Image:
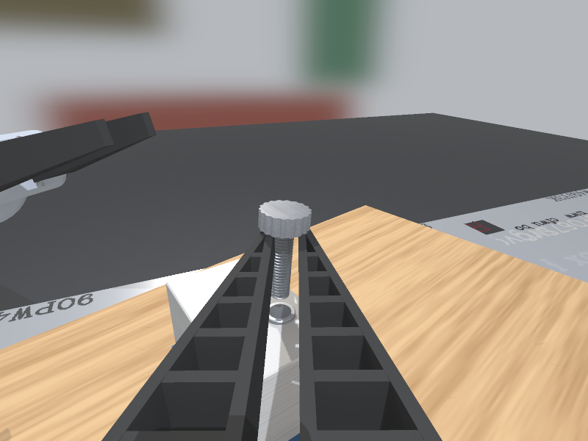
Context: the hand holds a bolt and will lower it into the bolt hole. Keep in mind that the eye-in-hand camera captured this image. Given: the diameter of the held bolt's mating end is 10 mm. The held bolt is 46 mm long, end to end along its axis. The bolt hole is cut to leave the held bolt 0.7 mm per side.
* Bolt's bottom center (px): (279, 294)
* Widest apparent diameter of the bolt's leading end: 19 px
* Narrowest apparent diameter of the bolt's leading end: 11 px
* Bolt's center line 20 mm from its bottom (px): (282, 259)
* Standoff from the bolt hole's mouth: 7 mm
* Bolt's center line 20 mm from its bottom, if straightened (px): (279, 259)
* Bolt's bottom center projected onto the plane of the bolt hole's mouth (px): (279, 304)
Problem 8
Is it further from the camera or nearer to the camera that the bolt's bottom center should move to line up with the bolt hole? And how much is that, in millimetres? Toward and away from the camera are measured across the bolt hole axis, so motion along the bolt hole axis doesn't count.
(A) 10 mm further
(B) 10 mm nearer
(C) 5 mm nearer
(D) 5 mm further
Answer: C
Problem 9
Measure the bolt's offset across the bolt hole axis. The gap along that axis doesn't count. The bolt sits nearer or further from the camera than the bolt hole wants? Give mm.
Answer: Further, 5 mm.
